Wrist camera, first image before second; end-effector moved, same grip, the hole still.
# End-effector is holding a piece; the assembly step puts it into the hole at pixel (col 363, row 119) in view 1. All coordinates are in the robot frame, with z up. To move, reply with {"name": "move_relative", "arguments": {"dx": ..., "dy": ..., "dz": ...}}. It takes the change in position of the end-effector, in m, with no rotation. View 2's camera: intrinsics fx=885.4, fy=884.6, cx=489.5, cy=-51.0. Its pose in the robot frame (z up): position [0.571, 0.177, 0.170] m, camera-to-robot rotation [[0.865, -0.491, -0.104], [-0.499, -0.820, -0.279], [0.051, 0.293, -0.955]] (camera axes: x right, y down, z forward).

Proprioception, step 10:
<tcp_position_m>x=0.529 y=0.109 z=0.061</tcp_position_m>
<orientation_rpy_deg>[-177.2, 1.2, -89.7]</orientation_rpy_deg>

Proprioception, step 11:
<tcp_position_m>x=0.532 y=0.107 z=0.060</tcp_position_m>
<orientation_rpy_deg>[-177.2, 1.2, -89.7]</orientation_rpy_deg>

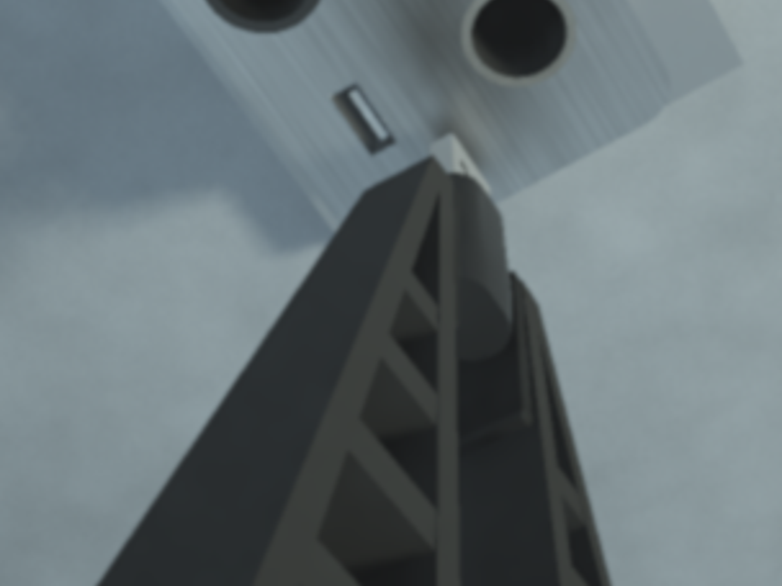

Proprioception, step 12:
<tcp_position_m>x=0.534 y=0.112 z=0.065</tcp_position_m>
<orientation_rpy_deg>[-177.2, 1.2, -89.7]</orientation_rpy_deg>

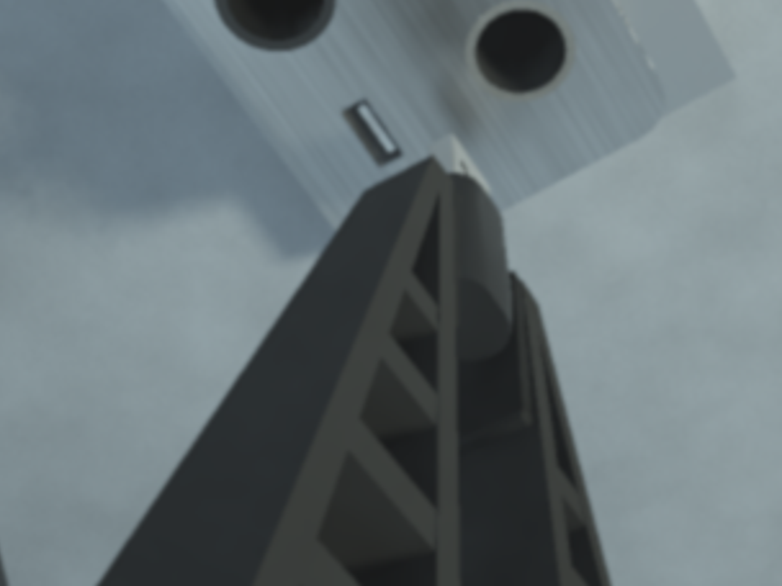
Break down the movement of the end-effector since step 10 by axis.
x=0.005 y=0.003 z=0.004
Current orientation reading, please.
[-177.2, 1.2, -89.7]
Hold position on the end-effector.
{"name": "move_relative", "arguments": {"dx": 0.000, "dy": 0.000, "dz": 0.000}}
